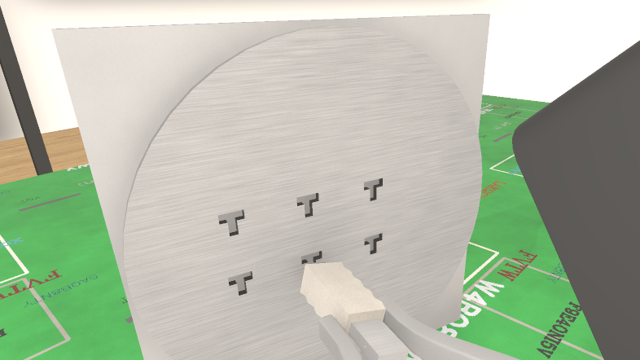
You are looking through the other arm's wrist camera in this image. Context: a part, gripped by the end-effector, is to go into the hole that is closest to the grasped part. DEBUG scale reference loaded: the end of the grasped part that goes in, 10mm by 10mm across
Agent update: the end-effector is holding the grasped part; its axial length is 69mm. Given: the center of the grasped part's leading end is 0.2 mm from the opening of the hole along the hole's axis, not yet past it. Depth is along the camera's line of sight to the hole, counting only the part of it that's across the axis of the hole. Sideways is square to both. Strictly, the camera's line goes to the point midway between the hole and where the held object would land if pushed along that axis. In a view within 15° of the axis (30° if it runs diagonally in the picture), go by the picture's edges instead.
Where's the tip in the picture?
(313, 268)
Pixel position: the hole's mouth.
(312, 263)
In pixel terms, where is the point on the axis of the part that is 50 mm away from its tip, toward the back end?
(365, 327)
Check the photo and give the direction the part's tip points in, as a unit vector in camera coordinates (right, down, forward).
[-0.49, -0.35, 0.80]
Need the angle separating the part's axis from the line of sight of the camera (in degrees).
39°
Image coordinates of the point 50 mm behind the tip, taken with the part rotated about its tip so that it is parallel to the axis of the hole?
(365, 327)
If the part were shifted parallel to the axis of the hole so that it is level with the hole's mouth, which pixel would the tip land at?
(313, 267)
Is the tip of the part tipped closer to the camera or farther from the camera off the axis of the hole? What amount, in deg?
0°
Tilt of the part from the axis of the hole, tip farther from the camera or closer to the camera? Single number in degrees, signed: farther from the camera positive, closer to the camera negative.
0
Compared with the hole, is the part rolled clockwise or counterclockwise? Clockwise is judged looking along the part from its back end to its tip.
clockwise
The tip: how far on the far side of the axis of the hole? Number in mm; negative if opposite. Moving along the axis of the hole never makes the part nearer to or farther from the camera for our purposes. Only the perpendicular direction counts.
2.6
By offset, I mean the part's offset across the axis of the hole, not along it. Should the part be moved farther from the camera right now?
No
